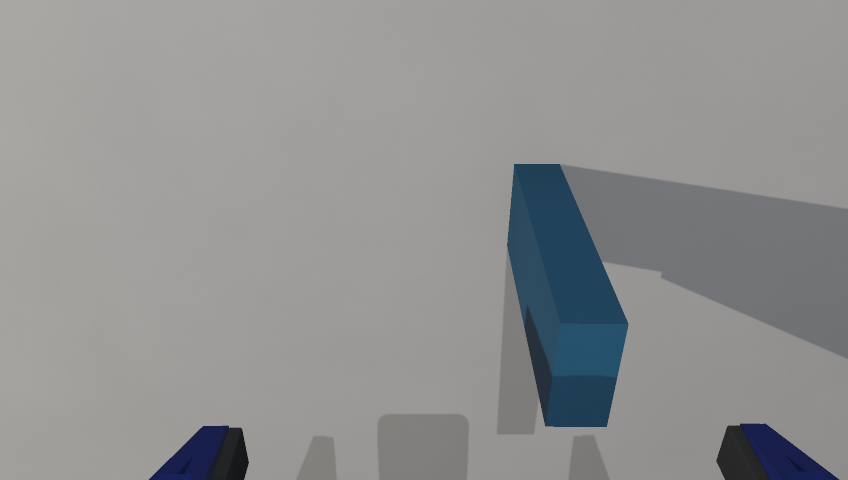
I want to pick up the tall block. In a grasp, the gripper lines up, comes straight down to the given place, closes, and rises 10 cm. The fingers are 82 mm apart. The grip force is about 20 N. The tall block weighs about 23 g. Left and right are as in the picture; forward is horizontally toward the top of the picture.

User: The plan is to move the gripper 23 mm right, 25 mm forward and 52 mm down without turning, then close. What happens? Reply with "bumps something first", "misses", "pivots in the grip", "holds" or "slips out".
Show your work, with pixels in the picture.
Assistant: Open fingertips: (387, 180) and (757, 178)
Their height above the table: 39 mm
Way in: clear.
Between the pads: nothing. They close 9 mm to the side of it.
Answer: misses

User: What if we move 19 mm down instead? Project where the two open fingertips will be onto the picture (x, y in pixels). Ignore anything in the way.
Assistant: (268, 368) and (682, 366)

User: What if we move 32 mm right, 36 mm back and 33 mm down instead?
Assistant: (428, 442) and (763, 441)

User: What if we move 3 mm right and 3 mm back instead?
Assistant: (268, 457) and (735, 455)

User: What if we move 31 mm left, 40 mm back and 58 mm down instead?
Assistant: (202, 384) and (496, 383)

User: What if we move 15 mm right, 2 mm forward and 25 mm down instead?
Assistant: (347, 339) and (749, 338)
